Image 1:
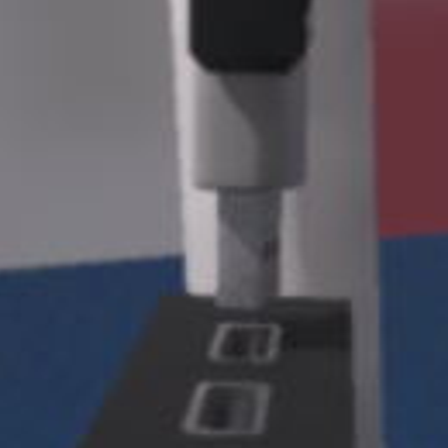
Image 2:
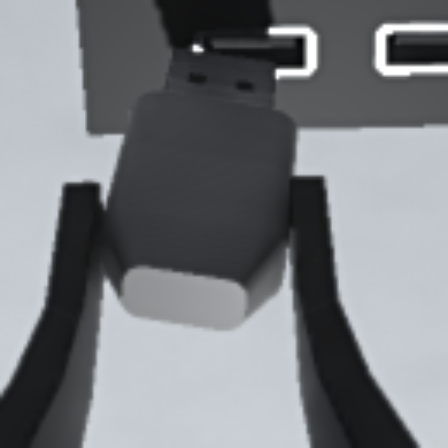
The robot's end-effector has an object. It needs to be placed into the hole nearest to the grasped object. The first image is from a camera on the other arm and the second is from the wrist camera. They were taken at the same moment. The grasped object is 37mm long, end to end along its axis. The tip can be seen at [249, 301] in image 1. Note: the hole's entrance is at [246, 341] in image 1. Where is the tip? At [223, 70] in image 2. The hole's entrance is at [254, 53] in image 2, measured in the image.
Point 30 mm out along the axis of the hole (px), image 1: [250, 49]
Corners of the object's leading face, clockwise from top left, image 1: [215, 308], [240, 293], [280, 295], [258, 310]
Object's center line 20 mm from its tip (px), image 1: [252, 111]
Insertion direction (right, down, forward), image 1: [-0.02, 0.99, 0.13]
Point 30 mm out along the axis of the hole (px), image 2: [262, 224]
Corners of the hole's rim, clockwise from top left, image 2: [200, 36], [307, 33], [307, 69], [201, 72]
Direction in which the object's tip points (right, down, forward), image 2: [0.09, -0.44, 0.90]
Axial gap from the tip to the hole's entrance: 3 mm
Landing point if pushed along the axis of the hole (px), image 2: [223, 53]
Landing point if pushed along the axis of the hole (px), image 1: [248, 332]
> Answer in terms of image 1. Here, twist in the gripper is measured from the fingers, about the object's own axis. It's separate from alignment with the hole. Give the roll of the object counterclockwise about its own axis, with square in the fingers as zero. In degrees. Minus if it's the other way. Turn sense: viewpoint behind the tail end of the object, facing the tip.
-8
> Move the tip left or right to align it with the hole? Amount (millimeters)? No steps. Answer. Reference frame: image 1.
0 mm
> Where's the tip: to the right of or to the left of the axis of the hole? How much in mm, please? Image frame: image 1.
0 mm
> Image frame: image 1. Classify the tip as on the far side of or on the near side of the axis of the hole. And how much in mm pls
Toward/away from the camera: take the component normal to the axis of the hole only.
Far side, 4 mm
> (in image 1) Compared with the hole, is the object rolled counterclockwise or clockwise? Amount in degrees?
Clockwise, 8 deg
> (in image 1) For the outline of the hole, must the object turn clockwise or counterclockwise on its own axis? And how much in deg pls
Counterclockwise, 8 deg
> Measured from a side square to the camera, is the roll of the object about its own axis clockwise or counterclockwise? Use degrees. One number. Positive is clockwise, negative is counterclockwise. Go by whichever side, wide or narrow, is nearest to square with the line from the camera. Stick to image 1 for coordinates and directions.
12
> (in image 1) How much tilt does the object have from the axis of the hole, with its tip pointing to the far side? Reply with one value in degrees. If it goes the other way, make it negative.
-6
